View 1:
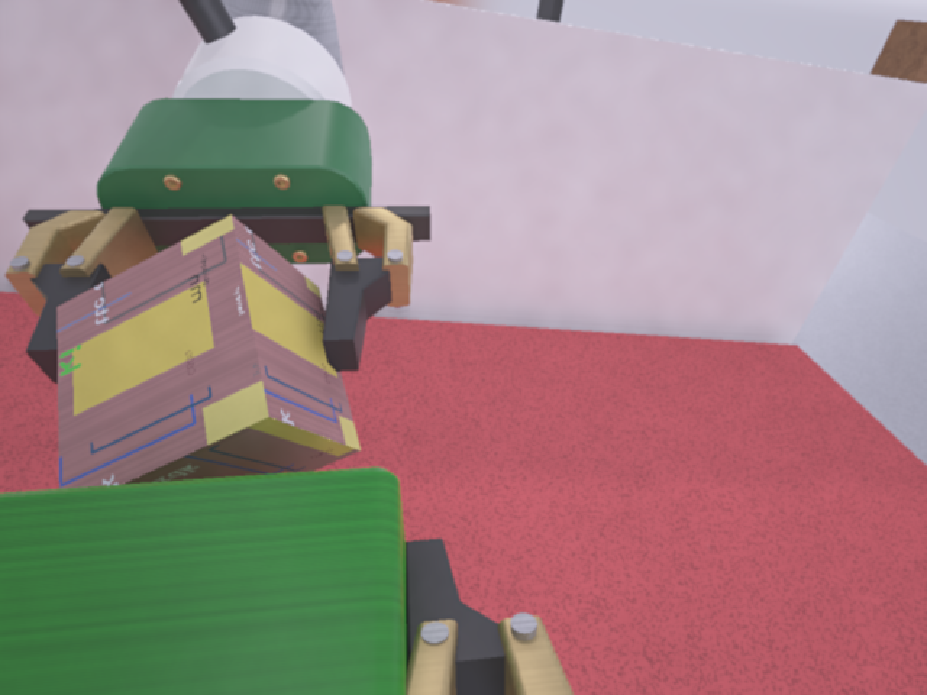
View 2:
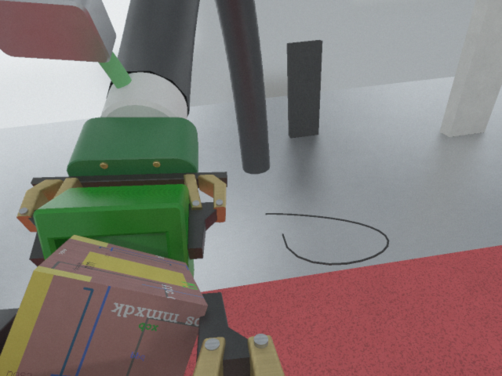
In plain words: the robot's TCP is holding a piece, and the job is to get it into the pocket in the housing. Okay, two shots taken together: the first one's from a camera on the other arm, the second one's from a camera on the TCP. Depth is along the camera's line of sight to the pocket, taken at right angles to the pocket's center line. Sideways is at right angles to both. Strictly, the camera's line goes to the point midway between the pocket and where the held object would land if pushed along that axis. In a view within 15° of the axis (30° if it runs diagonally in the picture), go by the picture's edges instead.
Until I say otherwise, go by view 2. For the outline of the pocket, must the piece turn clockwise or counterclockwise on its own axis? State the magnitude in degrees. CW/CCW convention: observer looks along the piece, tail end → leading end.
Counterclockwise, 24°
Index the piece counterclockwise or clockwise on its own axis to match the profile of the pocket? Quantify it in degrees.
Counterclockwise, 24°
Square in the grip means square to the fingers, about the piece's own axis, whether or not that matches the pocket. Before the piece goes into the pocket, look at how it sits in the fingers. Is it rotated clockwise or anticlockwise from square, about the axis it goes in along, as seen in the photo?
It's rotated clockwise from square.
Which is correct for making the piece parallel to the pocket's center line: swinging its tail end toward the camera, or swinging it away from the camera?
Away
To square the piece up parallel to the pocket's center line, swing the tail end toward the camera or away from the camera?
Away
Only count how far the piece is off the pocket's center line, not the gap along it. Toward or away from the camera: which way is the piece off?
Toward the camera
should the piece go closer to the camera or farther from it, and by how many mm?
farther from the camera, 6.7 mm
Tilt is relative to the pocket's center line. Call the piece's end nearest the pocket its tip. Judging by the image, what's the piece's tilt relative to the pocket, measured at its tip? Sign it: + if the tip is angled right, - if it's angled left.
-5°
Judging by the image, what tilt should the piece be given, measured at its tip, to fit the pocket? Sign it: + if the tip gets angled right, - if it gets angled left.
5°
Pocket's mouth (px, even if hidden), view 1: [249, 560]
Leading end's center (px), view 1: [226, 478]
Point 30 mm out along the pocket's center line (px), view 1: [266, 449]
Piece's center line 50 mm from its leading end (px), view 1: [202, 314]
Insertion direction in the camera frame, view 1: [0.11, 0.75, -0.65]
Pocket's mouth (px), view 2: [116, 272]
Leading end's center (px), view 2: [119, 288]
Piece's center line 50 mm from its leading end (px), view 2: [109, 339]
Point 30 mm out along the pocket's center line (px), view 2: [96, 308]
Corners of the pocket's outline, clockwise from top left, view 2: [52, 241], [165, 234], [172, 299], [68, 308]
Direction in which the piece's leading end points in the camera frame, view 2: [-0.36, -0.06, 0.93]
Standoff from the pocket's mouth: 20.2 mm
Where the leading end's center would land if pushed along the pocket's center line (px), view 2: [129, 266]
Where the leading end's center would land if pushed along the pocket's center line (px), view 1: [209, 557]
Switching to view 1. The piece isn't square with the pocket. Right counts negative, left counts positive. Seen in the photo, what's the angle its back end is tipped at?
17°
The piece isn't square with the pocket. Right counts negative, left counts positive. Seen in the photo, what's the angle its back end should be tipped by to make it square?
-17°
